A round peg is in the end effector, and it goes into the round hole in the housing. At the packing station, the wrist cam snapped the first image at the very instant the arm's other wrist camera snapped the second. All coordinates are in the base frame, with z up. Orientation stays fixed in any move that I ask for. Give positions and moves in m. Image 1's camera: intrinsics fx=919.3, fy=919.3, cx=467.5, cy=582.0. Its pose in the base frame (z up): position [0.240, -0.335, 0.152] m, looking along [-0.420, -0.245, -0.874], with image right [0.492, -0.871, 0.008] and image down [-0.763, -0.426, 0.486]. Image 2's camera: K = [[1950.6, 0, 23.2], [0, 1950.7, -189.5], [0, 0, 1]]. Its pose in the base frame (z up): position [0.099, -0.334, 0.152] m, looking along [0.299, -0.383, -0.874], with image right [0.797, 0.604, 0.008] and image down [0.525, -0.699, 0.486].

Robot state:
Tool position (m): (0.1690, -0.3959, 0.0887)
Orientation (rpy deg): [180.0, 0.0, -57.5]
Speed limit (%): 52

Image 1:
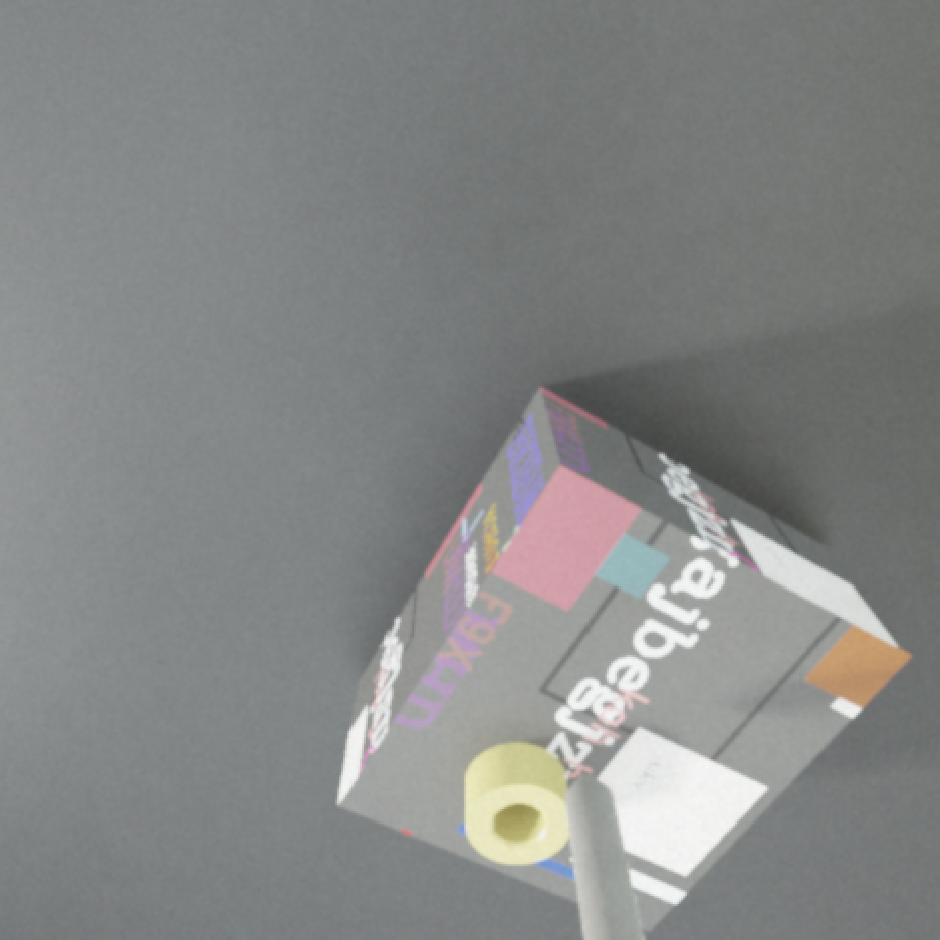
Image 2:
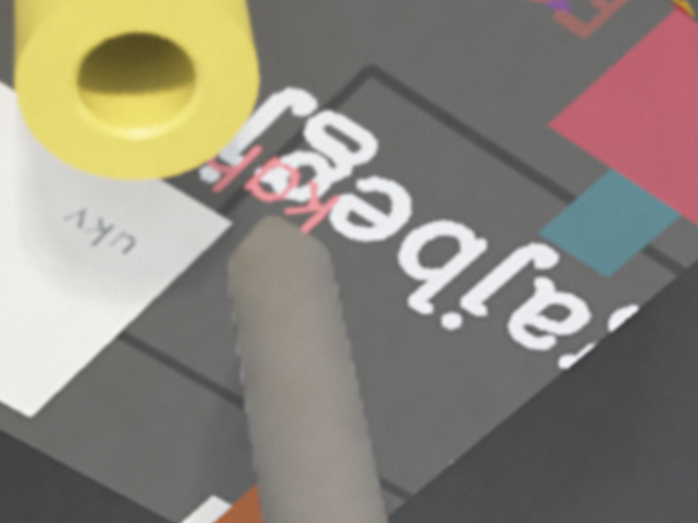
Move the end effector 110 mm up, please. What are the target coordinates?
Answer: (0.1690, -0.3959, 0.1987)
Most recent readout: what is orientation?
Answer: [180.0, 0.0, -57.5]
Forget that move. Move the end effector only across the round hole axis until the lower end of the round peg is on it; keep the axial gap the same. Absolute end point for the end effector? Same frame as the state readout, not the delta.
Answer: (0.1548, -0.3931, 0.0887)
